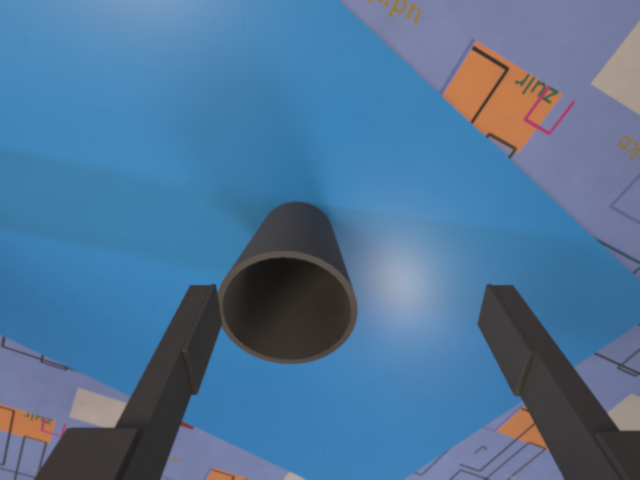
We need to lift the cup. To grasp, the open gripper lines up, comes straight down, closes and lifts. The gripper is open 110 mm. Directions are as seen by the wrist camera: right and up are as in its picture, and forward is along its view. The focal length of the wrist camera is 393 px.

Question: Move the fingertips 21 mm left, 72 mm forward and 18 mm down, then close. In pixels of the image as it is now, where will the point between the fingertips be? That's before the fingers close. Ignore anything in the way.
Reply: (305, 314)

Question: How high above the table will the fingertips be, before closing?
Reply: 67 mm

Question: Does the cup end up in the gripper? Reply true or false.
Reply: true

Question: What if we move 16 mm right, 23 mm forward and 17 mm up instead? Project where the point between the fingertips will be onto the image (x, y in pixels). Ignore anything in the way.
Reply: (379, 259)

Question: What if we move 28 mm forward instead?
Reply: (344, 294)
